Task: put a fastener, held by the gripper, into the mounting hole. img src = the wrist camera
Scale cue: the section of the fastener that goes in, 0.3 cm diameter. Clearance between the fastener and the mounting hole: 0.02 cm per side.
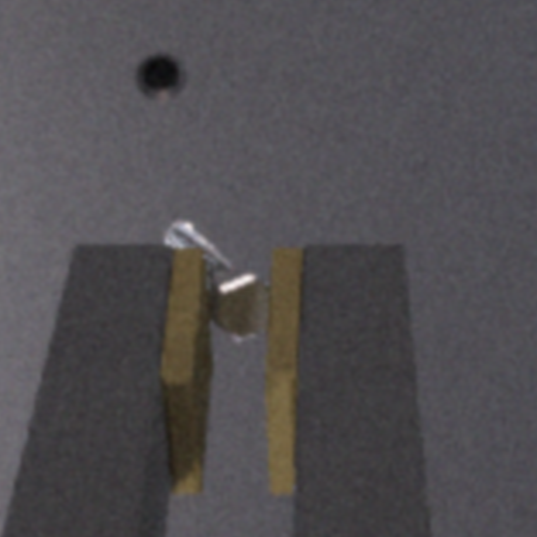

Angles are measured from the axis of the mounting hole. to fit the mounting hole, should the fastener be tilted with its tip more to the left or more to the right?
right
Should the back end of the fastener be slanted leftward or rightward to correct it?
It should be slanted leftward.
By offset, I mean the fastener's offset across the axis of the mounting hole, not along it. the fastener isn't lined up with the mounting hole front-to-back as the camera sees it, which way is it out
back, away from the camera
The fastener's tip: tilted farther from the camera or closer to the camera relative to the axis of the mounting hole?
farther
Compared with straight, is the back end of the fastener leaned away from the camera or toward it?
Toward the camera
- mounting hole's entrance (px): (161,77)
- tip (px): (181,237)
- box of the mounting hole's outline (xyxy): [142, 59, 180, 94]
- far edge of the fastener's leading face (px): (184,254)
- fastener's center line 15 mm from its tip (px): (230,292)
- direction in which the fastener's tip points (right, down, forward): [-0.34, -0.33, 0.88]
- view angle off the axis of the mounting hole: 25 degrees
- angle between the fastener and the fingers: 29 degrees
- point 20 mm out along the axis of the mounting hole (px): (178,177)
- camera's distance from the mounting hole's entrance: 18.4 cm
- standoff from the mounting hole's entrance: 2.19 cm
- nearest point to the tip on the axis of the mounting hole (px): (180,187)
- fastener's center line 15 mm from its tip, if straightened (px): (196,331)
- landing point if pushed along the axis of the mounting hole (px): (162,124)
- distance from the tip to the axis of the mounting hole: 0.47 cm
